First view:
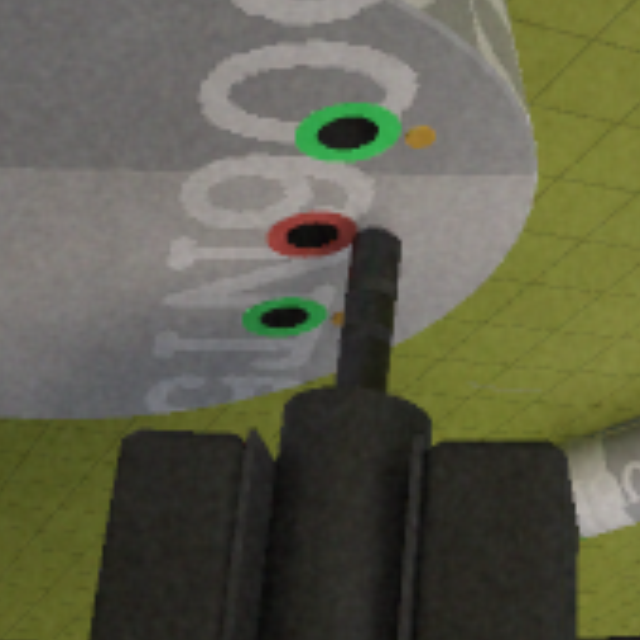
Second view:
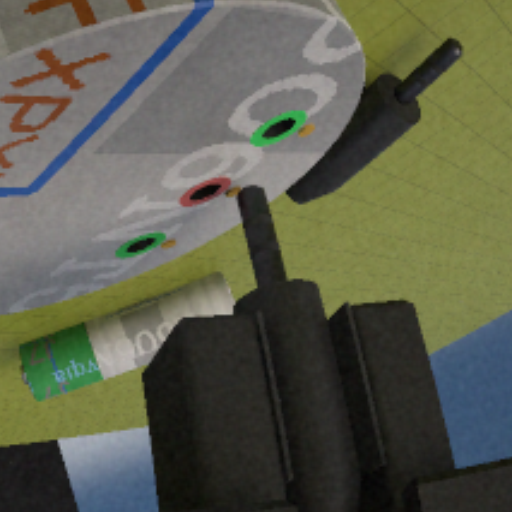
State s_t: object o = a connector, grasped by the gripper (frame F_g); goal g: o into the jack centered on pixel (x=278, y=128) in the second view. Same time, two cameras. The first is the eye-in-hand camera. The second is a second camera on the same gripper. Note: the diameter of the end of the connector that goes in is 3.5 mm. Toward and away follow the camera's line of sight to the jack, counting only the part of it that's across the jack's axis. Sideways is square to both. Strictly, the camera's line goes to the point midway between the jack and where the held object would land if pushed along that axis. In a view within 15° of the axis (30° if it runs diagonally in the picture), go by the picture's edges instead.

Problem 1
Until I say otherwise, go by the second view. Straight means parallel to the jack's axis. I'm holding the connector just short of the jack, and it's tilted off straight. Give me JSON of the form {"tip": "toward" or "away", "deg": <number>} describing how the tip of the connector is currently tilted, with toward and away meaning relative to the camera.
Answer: {"tip": "away", "deg": 11}
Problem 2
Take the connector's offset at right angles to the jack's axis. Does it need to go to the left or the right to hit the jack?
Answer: right
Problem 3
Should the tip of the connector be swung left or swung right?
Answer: It should be swung left.
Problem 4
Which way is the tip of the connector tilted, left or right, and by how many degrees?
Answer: Right, 8 degrees
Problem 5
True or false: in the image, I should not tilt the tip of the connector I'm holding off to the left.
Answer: False
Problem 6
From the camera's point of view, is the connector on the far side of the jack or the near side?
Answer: The far side
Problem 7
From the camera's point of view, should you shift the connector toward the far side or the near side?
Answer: The near side
